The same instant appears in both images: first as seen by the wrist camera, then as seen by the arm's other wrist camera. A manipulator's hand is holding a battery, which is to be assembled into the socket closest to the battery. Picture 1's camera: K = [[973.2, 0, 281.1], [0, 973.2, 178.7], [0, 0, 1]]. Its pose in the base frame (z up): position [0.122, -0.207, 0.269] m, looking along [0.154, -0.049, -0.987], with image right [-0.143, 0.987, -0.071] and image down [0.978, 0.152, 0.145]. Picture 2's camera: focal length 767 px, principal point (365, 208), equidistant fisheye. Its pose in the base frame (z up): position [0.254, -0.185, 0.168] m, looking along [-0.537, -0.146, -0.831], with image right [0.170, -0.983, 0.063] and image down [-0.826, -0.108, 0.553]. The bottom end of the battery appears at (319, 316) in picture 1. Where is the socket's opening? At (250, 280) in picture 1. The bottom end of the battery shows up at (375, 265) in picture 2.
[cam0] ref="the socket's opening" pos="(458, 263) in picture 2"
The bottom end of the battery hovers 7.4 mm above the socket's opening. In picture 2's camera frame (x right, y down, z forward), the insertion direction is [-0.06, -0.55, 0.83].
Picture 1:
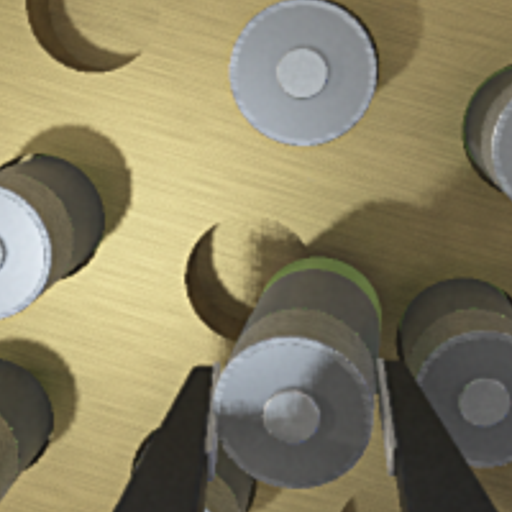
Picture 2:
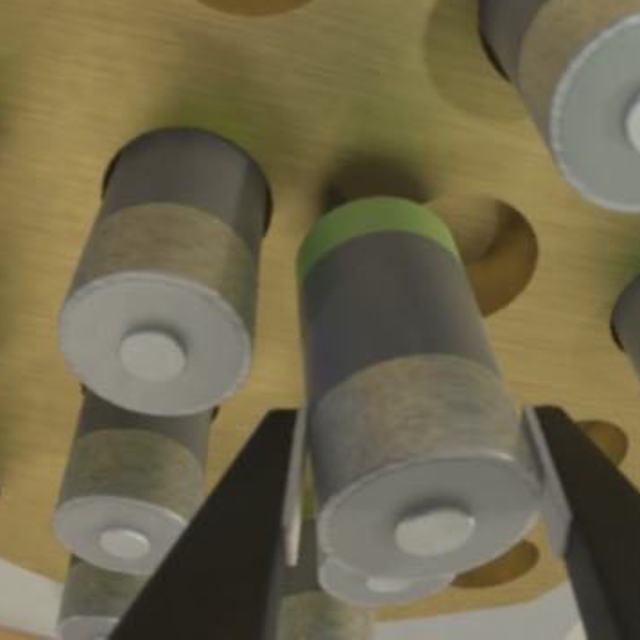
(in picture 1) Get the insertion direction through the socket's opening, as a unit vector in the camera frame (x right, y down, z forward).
[0.07, -0.14, 0.99]
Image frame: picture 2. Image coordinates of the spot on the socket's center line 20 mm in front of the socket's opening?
(479, 342)
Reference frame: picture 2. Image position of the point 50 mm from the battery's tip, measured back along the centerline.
(432, 525)
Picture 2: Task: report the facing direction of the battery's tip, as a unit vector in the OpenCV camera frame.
[-0.12, -0.53, 0.84]
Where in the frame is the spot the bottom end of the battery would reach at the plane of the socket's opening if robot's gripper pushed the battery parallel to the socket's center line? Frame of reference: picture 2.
(372, 238)
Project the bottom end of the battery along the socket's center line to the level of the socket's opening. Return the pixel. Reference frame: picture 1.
(320, 307)
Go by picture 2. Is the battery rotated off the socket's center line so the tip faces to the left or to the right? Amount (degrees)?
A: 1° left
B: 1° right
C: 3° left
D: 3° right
C
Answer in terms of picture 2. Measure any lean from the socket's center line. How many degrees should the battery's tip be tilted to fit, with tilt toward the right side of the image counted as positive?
3°
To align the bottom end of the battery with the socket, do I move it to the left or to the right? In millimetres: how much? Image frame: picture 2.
right, 14 mm
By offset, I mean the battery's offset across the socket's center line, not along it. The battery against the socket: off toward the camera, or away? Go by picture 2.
toward the camera
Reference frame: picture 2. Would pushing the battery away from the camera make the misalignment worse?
No
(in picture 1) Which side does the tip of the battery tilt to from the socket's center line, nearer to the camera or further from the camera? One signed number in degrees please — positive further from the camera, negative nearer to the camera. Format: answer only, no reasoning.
-2
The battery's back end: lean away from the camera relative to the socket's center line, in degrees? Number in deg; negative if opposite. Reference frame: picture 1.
2
